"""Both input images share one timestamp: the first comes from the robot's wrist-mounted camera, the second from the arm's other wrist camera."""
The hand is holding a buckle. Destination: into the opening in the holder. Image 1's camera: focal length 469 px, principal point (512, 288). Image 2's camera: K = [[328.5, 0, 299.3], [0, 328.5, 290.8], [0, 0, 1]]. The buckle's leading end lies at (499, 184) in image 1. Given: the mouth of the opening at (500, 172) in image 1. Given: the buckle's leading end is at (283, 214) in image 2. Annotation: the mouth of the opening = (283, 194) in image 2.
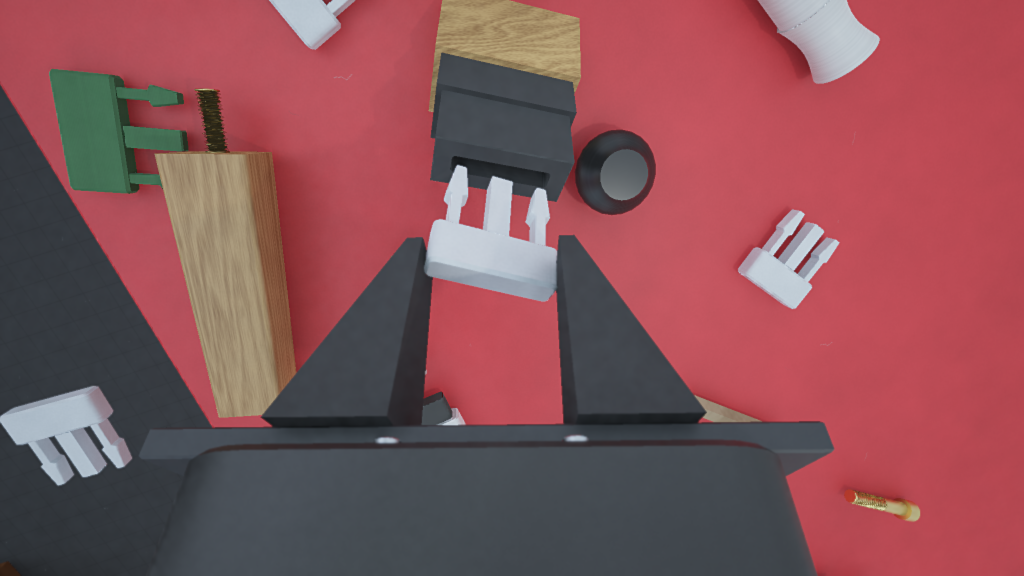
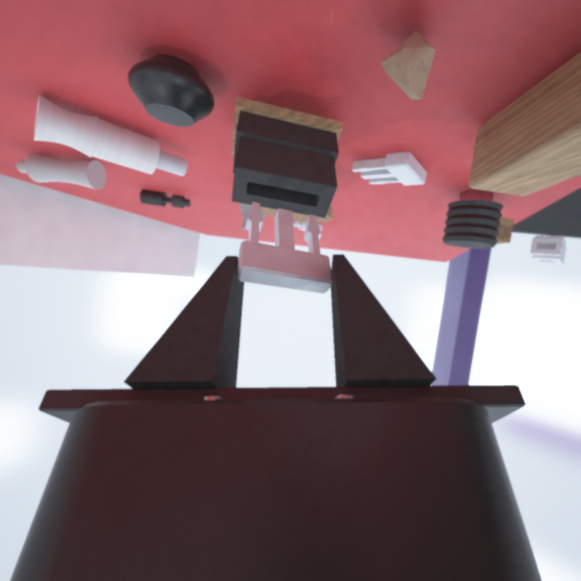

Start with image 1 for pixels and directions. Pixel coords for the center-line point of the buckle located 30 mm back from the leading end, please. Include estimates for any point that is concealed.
(493, 259)
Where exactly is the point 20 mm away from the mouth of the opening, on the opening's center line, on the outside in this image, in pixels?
(499, 217)
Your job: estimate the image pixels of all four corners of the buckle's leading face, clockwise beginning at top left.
(456, 164), (546, 190), (539, 203), (452, 179)
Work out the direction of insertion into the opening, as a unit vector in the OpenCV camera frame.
[0.00, -0.83, 0.56]
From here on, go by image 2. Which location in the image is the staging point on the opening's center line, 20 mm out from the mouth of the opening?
(282, 225)
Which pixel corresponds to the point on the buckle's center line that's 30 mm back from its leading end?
(285, 266)
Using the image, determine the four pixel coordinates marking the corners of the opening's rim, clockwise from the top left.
(247, 181), (320, 195), (316, 207), (245, 194)
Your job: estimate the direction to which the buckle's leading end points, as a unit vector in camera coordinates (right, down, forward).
[-0.05, -0.82, 0.57]
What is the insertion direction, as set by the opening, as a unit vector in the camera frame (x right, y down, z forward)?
[-0.01, -0.81, 0.58]
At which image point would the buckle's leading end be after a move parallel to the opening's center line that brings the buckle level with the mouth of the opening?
(283, 200)
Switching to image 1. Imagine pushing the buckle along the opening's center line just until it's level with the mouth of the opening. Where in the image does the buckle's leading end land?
(500, 164)
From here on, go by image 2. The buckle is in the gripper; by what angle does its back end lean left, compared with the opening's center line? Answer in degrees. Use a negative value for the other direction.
-2.7
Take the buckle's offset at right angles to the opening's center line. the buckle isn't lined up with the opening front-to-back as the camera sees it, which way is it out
back, away from the camera
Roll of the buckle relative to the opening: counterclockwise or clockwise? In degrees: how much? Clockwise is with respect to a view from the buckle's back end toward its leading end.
clockwise, 5.0°
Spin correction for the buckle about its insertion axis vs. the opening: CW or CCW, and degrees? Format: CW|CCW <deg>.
CCW 5.0
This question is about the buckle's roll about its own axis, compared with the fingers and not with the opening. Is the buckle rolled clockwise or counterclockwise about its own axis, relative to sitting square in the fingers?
clockwise
